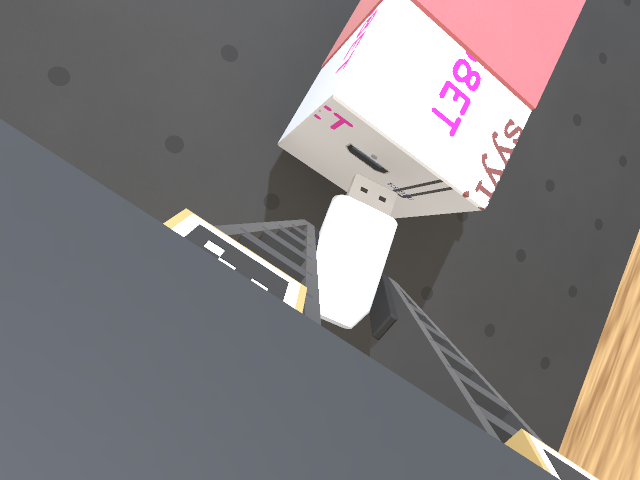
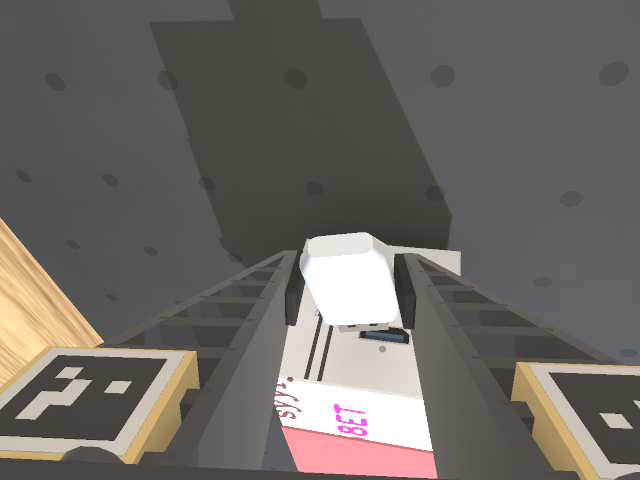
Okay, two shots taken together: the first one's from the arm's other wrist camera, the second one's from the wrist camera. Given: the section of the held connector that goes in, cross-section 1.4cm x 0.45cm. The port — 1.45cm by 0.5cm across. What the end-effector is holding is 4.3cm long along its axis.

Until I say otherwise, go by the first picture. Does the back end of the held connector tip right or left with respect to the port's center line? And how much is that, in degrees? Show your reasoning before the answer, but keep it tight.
Tip at [374, 185]
30 mm back along its center line: [342, 275]
If it were straight, that would be at [328, 272]
The difference has a component of 13.1 px right
At about 3.53 px/mm, that's 13.1 / 3.53 = 3.7 mm
Its back end leans asin(3.7 / 30) = 7° that way, so its tip points left
So: right, 7°

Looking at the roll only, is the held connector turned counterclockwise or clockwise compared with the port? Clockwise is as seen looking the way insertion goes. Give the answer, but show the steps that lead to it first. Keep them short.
Across its tip, its midline runs from [354, 175] to [394, 195]
Matched to the port, that would run from [355, 173] to [392, 196]
So it's rolled about 9° counterclockwise
So: counterclockwise

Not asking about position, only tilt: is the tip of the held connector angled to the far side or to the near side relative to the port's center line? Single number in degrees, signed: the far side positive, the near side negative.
9

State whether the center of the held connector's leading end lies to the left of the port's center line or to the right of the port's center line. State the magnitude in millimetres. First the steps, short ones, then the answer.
Tip at [374, 185], port at [366, 159]
Gap along the axis ≈ 5.7 mm
Pushed straight in, it lands at [382, 169]
Its miss has a component of 19.1 px right
Scale that way ≈ 3.29 px/mm
Offset = 19.1 / 3.29 = 5.8 mm
So: right, 5.8 mm
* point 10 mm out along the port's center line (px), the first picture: [351, 187]
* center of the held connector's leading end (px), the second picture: [364, 324]
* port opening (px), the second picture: [384, 333]
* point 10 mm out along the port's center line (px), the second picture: [384, 314]
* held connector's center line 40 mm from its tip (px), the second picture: [342, 252]
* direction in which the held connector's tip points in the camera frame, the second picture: [0.20, 0.54, 0.82]
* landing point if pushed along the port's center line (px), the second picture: [364, 334]

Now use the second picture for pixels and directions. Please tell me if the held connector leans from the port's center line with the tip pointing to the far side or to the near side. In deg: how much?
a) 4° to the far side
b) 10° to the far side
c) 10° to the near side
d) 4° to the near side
b
